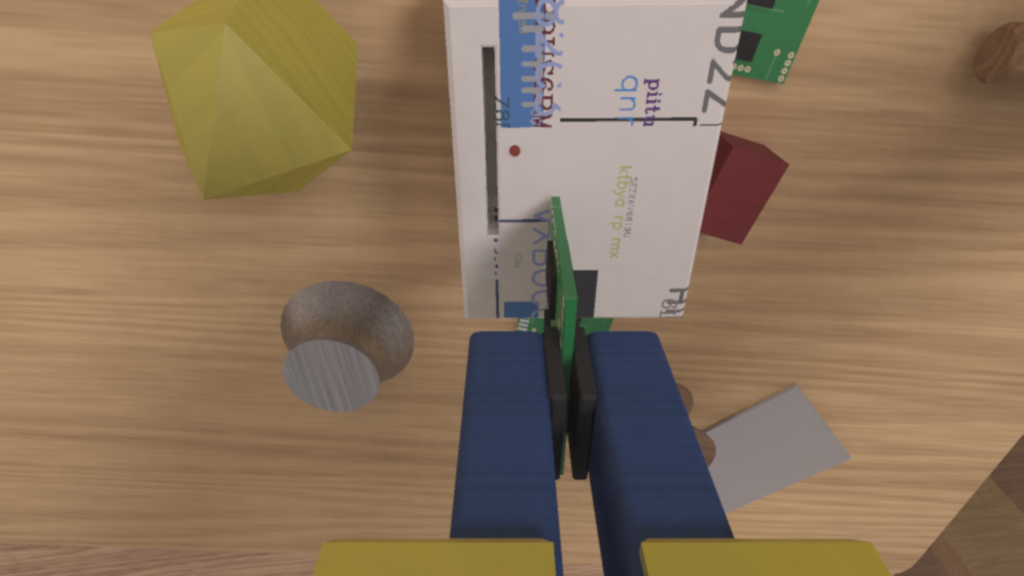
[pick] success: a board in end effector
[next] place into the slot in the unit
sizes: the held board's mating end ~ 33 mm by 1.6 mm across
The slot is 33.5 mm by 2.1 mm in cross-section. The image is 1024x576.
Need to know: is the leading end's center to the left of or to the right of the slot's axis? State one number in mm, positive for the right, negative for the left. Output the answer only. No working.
10.4
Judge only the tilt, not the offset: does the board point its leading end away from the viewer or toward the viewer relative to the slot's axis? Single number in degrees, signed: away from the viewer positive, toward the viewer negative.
2
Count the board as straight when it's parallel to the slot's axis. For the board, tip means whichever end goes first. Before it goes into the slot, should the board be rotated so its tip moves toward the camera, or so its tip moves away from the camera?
It should be rotated so its tip moves toward the camera.
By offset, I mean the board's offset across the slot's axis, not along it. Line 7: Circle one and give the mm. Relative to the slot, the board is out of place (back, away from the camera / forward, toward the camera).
Back, away from the camera, 25.6 mm
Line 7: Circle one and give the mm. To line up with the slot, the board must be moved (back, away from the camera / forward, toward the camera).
Forward, toward the camera, 25.6 mm
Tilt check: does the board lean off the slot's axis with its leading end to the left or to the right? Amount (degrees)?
Right, 1°
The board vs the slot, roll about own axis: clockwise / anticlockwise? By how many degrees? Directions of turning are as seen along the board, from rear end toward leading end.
Clockwise, 1°
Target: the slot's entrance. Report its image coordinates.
(490, 150)
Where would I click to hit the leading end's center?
(551, 274)
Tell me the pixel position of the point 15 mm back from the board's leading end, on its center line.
(555, 315)
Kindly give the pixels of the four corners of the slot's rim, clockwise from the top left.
(481, 47), (494, 47), (498, 235), (487, 236)
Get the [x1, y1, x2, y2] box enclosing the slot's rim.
[481, 47, 498, 236]
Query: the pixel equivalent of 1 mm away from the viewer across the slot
5.6
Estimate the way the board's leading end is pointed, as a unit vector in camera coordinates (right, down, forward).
[0.02, -0.51, 0.86]
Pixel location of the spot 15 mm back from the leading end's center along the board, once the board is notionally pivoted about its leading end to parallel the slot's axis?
(557, 318)
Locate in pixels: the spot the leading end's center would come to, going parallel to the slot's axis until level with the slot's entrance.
(551, 272)
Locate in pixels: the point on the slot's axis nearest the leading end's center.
(490, 152)
